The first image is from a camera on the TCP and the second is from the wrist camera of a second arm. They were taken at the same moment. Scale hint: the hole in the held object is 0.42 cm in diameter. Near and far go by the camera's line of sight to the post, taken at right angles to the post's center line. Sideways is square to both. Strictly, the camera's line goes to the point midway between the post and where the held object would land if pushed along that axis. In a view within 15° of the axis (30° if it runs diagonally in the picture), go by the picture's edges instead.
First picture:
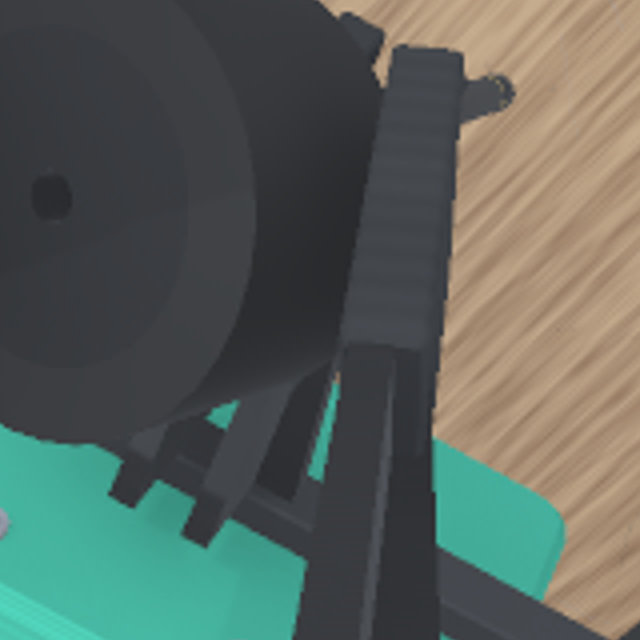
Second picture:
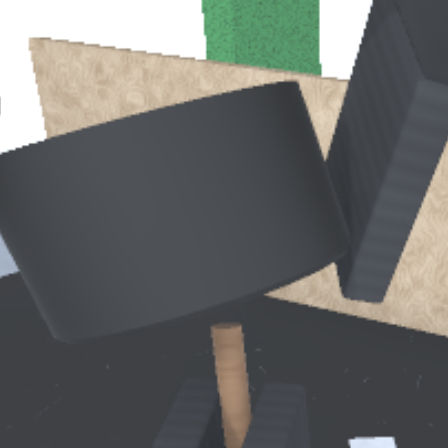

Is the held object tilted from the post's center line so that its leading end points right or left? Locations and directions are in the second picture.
right
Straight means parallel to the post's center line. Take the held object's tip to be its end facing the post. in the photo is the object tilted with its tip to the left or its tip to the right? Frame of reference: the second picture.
right
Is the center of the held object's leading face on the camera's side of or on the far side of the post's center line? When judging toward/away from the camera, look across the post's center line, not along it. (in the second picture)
camera's side
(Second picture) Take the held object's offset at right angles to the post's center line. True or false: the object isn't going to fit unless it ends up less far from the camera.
False
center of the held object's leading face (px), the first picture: (224, 180)
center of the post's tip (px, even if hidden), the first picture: (261, 168)
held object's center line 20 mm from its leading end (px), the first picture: (60, 196)
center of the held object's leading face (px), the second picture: (210, 288)
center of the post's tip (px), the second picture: (226, 325)
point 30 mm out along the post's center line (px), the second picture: (198, 84)
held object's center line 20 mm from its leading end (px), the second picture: (144, 131)
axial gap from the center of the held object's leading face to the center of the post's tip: 5 mm
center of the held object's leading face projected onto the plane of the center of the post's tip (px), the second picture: (215, 327)
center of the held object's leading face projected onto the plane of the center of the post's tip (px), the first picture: (246, 173)
